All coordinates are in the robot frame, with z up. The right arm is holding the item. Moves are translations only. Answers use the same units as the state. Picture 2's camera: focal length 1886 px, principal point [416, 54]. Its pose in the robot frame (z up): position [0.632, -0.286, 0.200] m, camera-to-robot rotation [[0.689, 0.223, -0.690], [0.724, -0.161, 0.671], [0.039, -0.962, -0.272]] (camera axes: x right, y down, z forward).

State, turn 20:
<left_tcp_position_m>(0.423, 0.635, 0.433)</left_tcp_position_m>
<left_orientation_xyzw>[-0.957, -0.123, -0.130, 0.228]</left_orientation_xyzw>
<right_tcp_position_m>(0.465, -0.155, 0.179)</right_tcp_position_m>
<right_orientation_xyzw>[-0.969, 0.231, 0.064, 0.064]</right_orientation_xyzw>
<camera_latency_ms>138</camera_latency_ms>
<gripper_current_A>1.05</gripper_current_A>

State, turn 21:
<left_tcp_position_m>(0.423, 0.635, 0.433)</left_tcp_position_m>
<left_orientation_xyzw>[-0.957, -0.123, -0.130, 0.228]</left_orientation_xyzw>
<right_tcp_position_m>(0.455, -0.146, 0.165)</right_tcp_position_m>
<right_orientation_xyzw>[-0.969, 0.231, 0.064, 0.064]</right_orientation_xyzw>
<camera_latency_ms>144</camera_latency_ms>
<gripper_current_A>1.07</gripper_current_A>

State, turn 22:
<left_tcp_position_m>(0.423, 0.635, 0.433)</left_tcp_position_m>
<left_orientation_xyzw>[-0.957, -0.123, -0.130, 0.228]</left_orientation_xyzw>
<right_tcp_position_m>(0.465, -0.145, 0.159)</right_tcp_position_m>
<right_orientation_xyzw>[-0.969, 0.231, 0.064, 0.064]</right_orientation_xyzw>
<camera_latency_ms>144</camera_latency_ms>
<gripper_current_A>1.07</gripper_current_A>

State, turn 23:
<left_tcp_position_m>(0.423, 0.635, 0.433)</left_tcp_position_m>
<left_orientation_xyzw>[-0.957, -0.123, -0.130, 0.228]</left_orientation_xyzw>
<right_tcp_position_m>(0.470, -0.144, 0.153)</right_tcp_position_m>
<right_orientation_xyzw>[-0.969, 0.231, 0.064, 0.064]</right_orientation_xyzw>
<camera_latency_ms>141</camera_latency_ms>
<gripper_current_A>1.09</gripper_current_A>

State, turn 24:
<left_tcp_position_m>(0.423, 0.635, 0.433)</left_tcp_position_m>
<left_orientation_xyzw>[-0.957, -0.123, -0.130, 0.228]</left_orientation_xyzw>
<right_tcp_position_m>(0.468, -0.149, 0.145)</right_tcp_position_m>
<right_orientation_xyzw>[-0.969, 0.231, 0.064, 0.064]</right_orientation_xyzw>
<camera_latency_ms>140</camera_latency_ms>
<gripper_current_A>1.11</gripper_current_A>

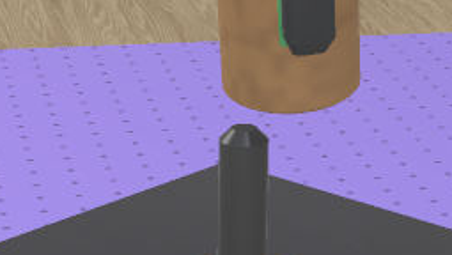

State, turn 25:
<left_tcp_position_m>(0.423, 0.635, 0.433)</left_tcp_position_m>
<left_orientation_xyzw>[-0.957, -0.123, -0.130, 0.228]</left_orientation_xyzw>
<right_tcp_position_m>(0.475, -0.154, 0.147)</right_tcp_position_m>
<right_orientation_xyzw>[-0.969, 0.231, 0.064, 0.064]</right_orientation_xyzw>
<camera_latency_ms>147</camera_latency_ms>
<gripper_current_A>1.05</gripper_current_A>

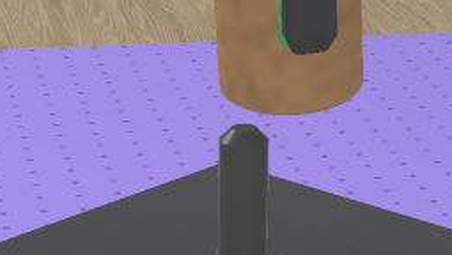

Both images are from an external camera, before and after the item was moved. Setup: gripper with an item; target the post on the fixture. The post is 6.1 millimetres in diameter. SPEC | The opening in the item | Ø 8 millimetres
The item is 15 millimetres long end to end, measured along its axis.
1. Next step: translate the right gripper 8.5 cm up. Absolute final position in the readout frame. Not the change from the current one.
(0.475, -0.154, 0.232)
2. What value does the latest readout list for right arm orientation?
[-0.969, 0.231, 0.064, 0.064]
